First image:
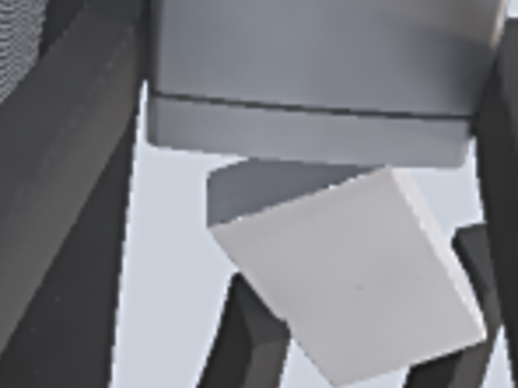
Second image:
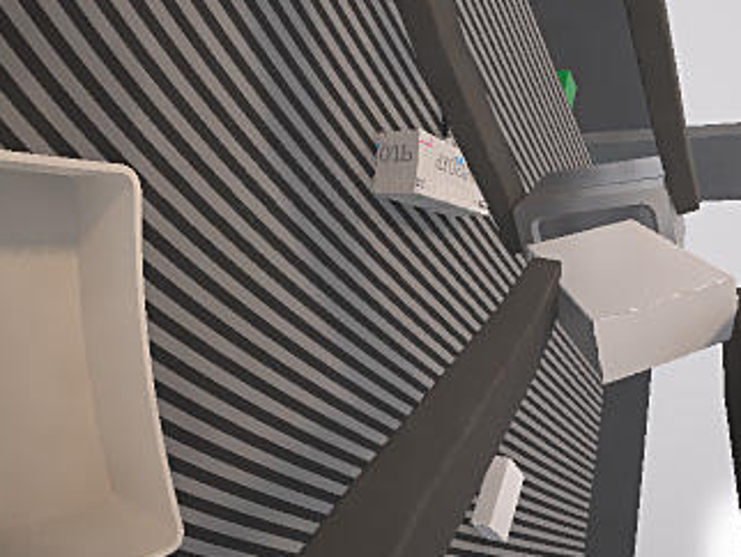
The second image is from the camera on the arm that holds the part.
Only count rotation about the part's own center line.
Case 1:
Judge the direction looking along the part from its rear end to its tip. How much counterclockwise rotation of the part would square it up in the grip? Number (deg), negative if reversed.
-17
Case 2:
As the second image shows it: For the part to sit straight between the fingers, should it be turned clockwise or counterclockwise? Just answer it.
Clockwise
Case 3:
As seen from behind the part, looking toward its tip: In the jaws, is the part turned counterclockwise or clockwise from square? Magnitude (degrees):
Counterclockwise, 17°
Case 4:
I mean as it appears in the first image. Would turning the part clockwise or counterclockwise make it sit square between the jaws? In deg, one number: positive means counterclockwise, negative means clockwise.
17
